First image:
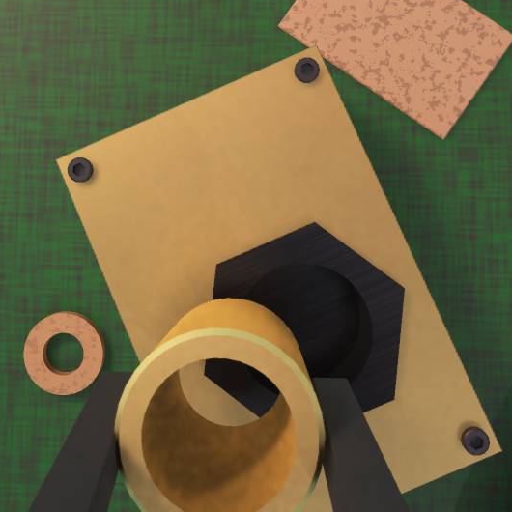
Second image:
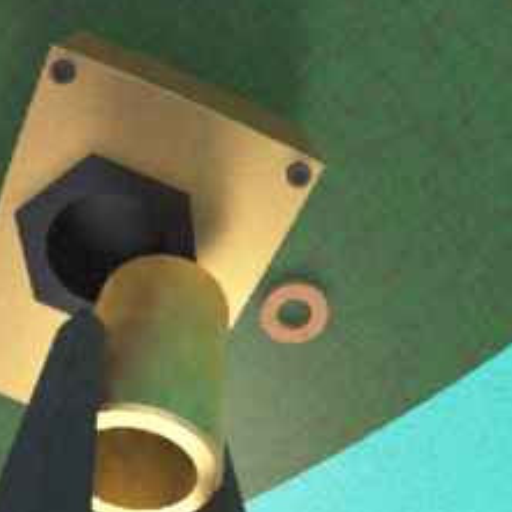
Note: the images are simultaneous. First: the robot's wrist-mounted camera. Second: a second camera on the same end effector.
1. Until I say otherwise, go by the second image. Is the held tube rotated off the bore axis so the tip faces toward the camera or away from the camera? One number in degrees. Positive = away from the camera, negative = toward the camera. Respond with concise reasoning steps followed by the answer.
If it were straight, the held tube would be seen about 32° from end-on
It's seen about 35° from end-on
Its rear end leans 35 - 32 = 3° away from the camera, so its tip points toward the camera
Final answer: -3
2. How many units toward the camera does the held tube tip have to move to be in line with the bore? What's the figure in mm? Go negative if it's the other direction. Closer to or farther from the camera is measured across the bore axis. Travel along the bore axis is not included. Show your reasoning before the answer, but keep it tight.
Tip at (163, 312), bore at (106, 252)
Gap along the axis ≈ 16.3 mm
Pushed straight in, it lands at (167, 282)
Its miss has a component of 15.6 px away from the camera
Scale that way ≈ 3.11 px/mm
Offset = 15.6 / 3.11 = 5.0 mm
Final answer: 5.0
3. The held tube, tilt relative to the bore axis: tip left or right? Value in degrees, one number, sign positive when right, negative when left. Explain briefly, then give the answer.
Tip at (163, 312)
50 mm back along its center line: (136, 454)
If it were straight, that would be at (144, 447)
The difference has a component of 6.3 px left
At about 5.13 px/mm, that's 6.3 / 5.13 = 1.2 mm
Its rear end leans asin(1.2 / 50) = 1° that way, so its tip points right
Final answer: 1
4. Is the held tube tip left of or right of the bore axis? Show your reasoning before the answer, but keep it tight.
Tip at (163, 312), bore at (106, 252)
Gap along the axis ≈ 16.3 mm
Pushed straight in, it lands at (167, 282)
Its miss has a component of 66.8 px right
Scale that way ≈ 3.53 px/mm
Offset = 66.8 / 3.53 = 18.9 mm
Final answer: right
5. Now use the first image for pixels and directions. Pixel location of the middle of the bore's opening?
(304, 331)
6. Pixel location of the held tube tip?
(231, 371)
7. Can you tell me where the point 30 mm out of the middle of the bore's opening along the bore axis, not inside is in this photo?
(314, 358)
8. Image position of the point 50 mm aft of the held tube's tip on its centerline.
(219, 430)
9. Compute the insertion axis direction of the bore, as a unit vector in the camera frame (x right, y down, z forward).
[0.05, 0.07, 1.00]
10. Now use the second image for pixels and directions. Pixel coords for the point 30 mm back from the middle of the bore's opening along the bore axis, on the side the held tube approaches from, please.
(87, 306)
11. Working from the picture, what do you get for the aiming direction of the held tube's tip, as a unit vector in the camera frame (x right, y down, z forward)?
[0.14, -0.52, 0.84]
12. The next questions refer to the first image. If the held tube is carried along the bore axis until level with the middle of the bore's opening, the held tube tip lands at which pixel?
(233, 355)
